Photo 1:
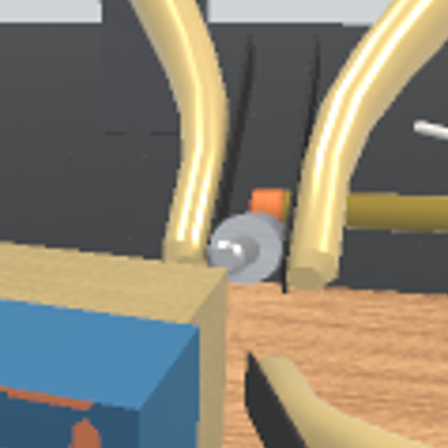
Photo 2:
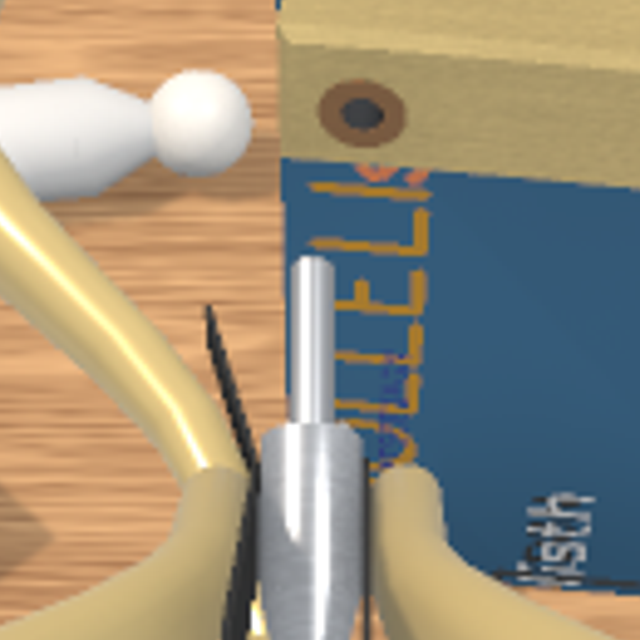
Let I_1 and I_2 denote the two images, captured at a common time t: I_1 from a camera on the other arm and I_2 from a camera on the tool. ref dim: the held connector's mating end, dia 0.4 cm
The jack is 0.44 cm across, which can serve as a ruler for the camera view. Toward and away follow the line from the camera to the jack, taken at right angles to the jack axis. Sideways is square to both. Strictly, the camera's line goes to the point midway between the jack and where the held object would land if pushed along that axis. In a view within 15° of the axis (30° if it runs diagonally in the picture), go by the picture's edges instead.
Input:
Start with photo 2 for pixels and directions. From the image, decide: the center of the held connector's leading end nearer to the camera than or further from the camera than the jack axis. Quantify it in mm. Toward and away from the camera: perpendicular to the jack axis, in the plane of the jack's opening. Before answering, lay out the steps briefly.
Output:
Photo 2: leading end at (312, 262), jack at (362, 114)
Photo 1: leading end at (225, 259), jack at (144, 331)
Let g be the gap along the axis, d the offset away from photo 2's camera, and s the offset to the right in photo 2
s ≈ -2.3 mm
In photo 2 it looks 14.4 mm out along the axis: 0.66 g + 0.75 d + 0.01 s = 14.4
In photo 1 it looks 12.2 mm out along the axis: 0.52 g - 0.64 d - 0.57 s = 12.2
Solving: g = 21.4 mm, d = 0.4 mm
=> 0.4 mm further
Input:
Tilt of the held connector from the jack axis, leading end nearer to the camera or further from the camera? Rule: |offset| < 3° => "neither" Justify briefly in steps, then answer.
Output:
If it were straight, the held connector would be seen about 46° from end-on
It's seen about 63° from end-on
Its rear end leans 63 - 46 = 17° further from the camera, so its leading end points nearer to the camera
=> Nearer
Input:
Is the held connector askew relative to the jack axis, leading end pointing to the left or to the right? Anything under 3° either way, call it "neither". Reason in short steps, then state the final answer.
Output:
Leading end at (312, 262)
30 mm back along its center line: (310, 569)
If it were straight, that would be at (267, 519)
The difference has a component of 51.7 px to the right
At about 11.76 px/mm, that's 51.7 / 11.76 = 4.4 mm
Its rear end leans asin(4.4 / 30) = 8° that way, so its leading end points to the left
=> Left
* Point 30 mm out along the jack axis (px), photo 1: (225, 232)
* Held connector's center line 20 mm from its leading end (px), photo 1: (246, 248)
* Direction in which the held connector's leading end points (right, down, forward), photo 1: [-0.33, 0.11, -0.94]
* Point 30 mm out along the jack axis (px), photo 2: (326, 330)
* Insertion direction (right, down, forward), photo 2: [0.14, -0.75, 0.64]
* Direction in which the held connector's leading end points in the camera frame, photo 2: [0.02, -0.92, 0.40]
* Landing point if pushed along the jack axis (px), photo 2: (339, 113)
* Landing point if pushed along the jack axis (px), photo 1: (167, 335)
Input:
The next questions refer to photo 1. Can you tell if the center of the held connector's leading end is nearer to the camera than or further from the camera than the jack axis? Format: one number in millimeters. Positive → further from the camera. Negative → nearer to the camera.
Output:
-1.2
